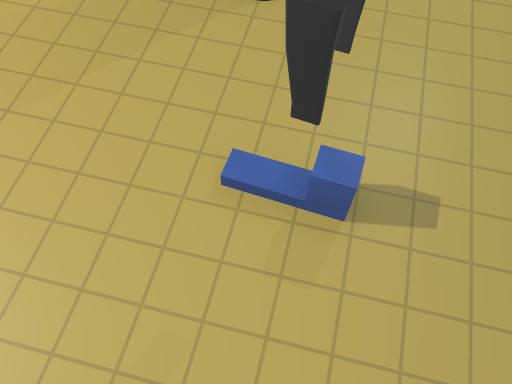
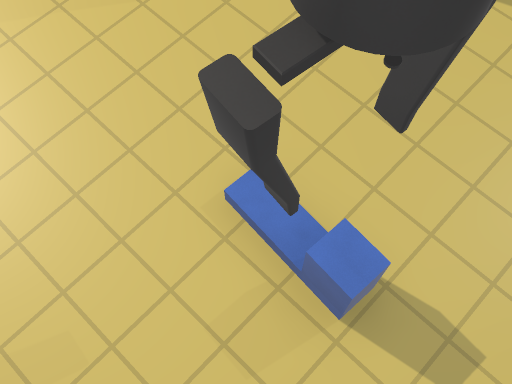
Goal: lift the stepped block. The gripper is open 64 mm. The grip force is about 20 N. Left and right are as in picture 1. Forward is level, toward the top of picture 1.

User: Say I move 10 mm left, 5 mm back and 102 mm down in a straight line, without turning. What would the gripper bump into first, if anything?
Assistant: Nothing
